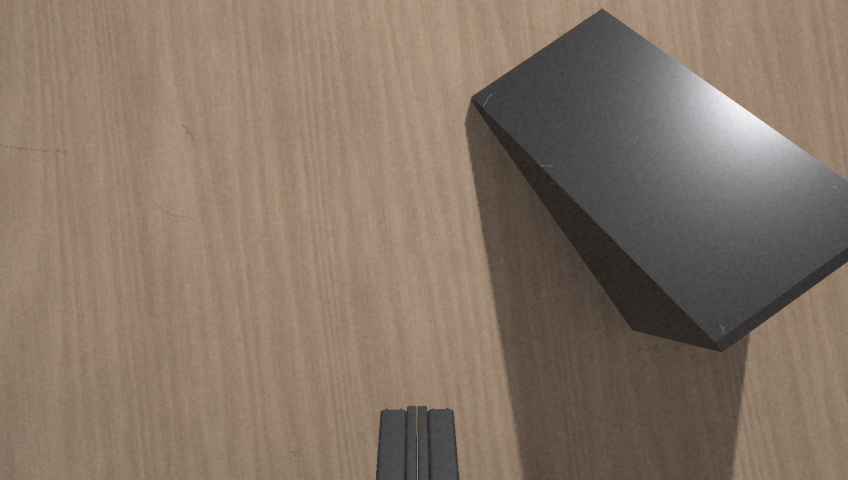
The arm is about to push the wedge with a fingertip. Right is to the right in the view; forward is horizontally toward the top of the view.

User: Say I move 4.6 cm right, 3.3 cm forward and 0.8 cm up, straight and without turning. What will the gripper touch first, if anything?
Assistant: The wedge

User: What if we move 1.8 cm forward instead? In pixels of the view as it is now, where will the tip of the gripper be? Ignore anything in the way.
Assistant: (417, 337)

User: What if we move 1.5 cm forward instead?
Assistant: (417, 352)

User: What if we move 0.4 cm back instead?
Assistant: (417, 449)
